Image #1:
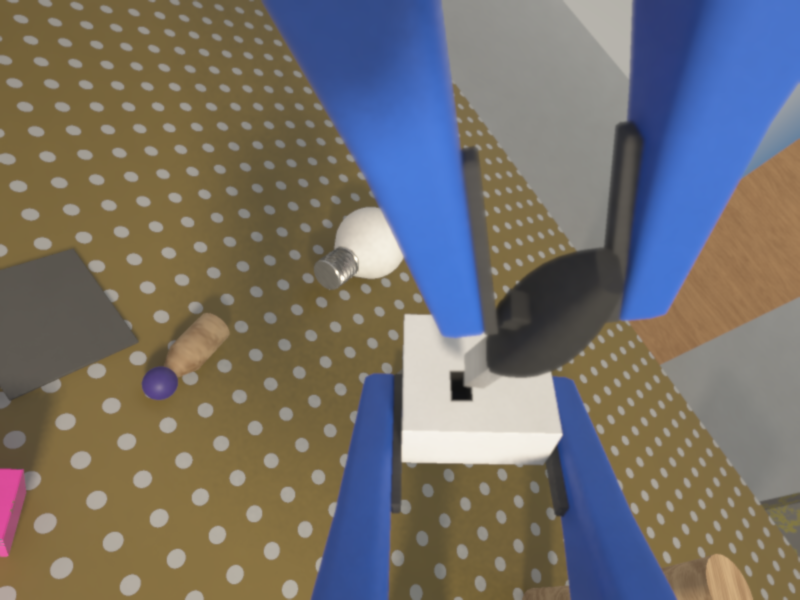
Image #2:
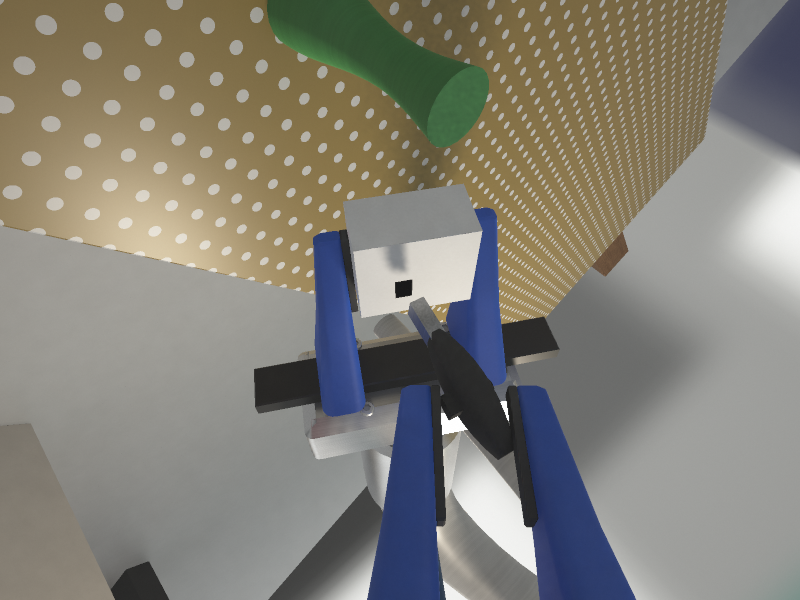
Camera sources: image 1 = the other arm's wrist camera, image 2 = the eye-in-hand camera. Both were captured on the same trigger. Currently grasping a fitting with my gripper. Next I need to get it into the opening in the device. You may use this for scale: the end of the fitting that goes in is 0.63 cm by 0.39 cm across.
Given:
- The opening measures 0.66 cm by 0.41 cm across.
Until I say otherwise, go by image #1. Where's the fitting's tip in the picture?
(473, 371)
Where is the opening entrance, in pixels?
(461, 385)
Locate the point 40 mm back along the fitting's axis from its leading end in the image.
(606, 272)
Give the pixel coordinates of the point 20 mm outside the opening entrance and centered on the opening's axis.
(472, 329)
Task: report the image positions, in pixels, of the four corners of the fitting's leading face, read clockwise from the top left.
(463, 354), (482, 357), (482, 389), (463, 386)
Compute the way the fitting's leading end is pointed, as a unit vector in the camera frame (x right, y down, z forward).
[-0.30, 0.43, 0.85]
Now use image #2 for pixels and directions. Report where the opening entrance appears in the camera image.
(403, 289)
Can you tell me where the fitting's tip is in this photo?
(415, 305)
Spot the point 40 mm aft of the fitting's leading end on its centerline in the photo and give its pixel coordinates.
(505, 452)
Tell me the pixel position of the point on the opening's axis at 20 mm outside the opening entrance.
(421, 357)
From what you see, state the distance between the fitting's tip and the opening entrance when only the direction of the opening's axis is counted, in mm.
5 mm
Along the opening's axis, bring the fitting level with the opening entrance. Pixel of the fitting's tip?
(410, 287)
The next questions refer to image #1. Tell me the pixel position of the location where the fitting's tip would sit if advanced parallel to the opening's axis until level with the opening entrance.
(469, 385)
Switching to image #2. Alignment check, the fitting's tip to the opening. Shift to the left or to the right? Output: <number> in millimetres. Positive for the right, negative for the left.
-2
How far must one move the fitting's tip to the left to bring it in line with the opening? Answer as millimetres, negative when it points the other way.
2
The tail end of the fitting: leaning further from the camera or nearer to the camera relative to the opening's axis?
Further
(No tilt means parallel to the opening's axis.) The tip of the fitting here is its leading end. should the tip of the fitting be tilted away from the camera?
yes
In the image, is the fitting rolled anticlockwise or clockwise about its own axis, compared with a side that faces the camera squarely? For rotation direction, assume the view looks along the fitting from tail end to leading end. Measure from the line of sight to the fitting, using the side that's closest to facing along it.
Clockwise
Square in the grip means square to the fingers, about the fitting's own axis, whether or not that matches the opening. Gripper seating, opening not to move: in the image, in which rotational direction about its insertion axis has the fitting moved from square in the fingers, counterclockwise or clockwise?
Clockwise
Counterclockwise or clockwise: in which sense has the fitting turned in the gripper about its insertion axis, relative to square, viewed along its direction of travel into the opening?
Clockwise
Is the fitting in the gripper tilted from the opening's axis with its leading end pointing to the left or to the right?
Left
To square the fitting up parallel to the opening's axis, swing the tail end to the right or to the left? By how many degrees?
Left, 15 degrees
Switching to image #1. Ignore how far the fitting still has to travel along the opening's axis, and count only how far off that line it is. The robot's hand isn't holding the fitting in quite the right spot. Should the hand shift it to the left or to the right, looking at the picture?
It should shift it to the left.
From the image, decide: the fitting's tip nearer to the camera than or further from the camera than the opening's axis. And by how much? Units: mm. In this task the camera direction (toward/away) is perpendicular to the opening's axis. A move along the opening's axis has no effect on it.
Further, 1 mm
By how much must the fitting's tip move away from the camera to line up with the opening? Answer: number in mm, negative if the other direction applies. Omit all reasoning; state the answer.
-1
